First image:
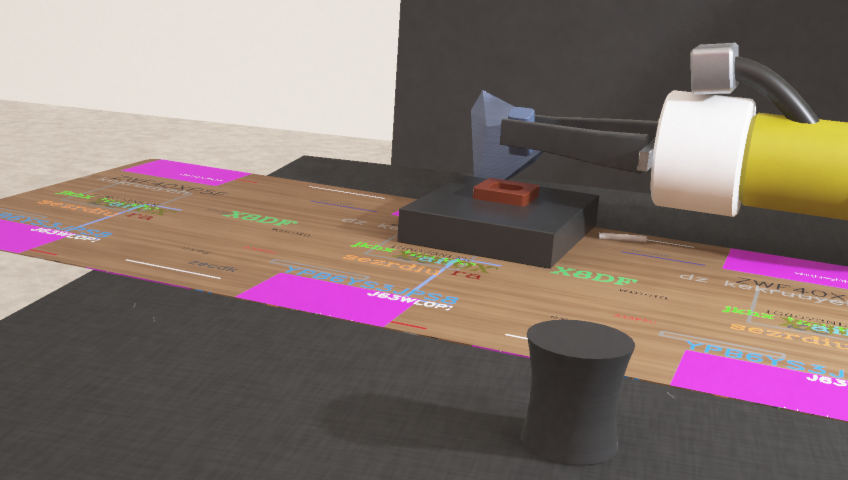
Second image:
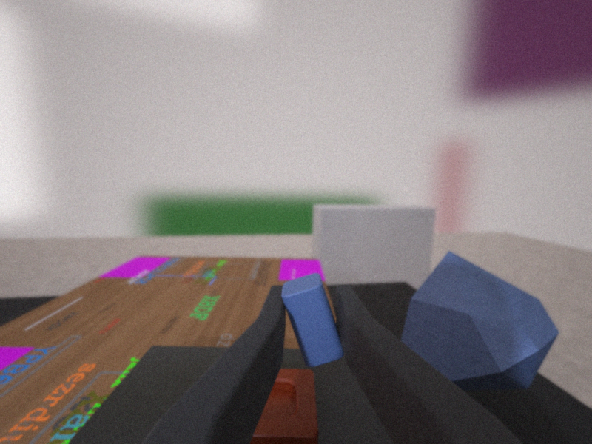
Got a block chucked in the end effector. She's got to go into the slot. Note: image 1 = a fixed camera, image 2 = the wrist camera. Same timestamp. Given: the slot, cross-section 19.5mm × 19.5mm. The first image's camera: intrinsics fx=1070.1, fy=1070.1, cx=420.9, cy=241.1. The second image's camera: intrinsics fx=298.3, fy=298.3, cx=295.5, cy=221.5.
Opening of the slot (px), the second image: [270, 396]
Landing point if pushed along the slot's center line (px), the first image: [518, 180]
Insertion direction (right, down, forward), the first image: [-0.06, 0.96, 0.27]
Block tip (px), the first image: [521, 150]
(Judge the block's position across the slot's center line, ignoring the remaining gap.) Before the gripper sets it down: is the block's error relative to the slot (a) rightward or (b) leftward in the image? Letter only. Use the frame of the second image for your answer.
a
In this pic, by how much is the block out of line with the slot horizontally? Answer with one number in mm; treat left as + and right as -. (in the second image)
-19.5 mm
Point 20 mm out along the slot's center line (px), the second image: [270, 348]
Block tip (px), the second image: [324, 351]
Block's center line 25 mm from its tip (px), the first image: [521, 115]
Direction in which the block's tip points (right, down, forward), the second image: [0.31, 0.94, 0.15]
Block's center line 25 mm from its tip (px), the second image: [303, 289]
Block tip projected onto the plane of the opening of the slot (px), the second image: [322, 401]
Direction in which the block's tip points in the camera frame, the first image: [0.06, 0.83, 0.55]
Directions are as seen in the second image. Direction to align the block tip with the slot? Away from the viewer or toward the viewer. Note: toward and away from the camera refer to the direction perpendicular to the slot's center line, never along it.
Away
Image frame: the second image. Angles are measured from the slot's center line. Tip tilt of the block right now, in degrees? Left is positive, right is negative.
-19°
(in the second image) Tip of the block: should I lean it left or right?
Left.
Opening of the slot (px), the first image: [506, 186]
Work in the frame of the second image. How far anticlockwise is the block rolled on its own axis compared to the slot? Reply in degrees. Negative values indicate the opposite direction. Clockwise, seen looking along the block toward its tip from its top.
0
